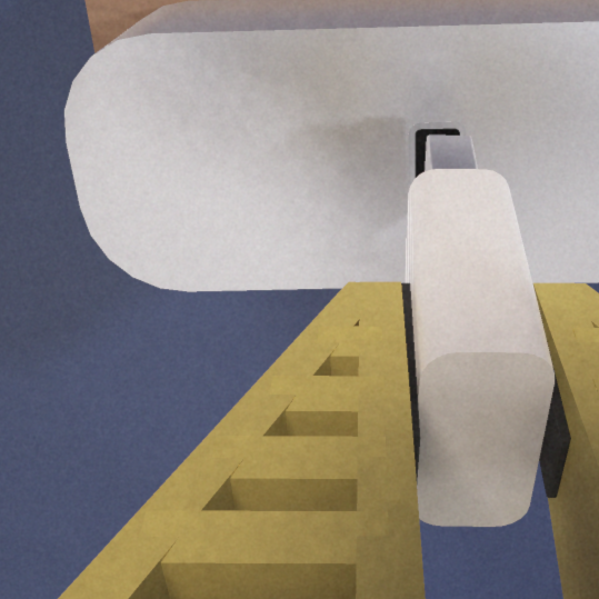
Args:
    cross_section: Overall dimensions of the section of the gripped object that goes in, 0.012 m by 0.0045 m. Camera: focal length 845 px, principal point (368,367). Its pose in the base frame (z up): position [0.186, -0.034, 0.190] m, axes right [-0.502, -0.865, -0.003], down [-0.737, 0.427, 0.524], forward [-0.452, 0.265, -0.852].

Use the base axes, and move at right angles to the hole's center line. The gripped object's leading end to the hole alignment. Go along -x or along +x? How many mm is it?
-x, 2.8 mm
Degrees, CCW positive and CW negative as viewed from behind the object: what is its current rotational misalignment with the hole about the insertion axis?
-2°
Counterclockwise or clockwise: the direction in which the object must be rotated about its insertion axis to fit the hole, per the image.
counterclockwise
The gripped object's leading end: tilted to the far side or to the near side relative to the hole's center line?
near side
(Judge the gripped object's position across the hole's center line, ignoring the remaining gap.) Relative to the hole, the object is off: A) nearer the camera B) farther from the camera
A
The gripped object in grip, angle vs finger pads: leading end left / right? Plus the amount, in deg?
right, 1°
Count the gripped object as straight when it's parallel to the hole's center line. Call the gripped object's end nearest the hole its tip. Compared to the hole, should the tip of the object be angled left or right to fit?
Left.
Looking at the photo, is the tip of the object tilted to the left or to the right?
To the right.
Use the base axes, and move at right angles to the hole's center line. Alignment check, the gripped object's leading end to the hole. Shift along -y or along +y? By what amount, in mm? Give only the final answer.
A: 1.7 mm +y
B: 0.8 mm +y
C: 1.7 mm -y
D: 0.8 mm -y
A
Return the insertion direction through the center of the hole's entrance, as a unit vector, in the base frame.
[0.00, 0.00, -1.00]
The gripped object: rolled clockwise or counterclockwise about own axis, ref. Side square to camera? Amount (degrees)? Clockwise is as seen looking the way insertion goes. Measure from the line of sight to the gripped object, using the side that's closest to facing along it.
clockwise, 10°
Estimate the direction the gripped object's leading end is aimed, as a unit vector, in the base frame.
[0.13, -0.08, -0.99]
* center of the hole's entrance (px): (436,182)
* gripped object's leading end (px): (445,188)
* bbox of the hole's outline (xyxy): [414, 128, 460, 233]
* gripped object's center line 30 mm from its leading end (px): (469,378)
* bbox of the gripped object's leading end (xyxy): [420, 133, 472, 238]
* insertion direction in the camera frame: [0.00, -0.52, 0.85]
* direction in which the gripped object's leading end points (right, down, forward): [0.01, -0.65, 0.76]
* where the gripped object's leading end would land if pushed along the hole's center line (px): (437,154)
